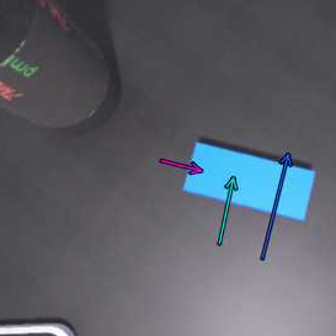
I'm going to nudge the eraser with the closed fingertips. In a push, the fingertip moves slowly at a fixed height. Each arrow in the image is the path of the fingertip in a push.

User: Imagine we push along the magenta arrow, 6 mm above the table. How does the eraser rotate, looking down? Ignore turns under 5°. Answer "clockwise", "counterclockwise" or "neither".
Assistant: neither
